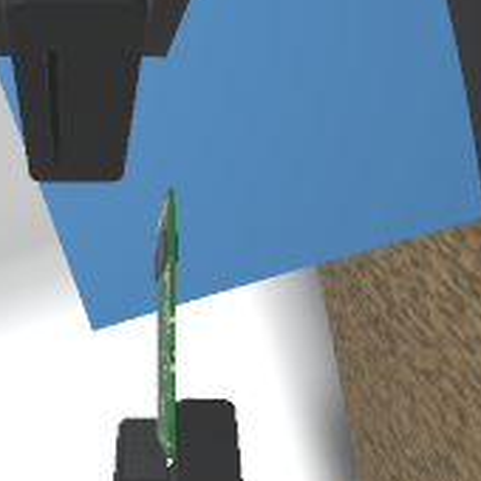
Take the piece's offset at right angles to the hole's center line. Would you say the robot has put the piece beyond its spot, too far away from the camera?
Yes
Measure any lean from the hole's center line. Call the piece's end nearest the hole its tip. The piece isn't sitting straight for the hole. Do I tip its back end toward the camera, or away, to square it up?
Toward
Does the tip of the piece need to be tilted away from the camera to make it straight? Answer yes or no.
yes
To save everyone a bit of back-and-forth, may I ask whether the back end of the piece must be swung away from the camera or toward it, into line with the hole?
Toward
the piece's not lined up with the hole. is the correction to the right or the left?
to the left
